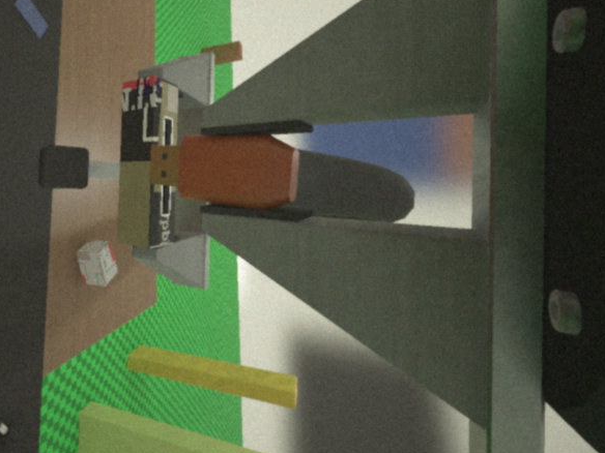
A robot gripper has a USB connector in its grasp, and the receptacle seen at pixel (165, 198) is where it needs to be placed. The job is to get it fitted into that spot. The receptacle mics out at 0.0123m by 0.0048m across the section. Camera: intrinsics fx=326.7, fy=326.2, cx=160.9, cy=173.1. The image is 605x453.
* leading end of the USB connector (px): (154, 164)
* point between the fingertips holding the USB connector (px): (210, 170)
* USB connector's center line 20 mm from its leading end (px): (210, 168)
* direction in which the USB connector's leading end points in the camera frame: [-0.78, -0.08, 0.61]
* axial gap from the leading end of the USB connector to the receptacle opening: 12.3 mm
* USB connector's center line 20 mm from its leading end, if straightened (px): (210, 163)
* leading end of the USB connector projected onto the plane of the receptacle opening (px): (125, 164)
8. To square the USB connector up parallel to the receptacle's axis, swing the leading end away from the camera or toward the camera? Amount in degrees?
0°
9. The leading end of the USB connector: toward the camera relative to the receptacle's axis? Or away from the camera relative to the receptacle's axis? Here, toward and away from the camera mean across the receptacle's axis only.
toward
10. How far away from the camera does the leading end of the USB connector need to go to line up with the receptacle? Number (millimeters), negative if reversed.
23.1
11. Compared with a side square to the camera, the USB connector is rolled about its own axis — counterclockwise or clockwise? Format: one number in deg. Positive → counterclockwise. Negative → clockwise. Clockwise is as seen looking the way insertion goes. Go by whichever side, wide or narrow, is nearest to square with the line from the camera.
2
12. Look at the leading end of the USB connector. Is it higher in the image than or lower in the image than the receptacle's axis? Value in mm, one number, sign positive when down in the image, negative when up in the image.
-11.9
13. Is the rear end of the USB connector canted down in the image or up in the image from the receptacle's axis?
down
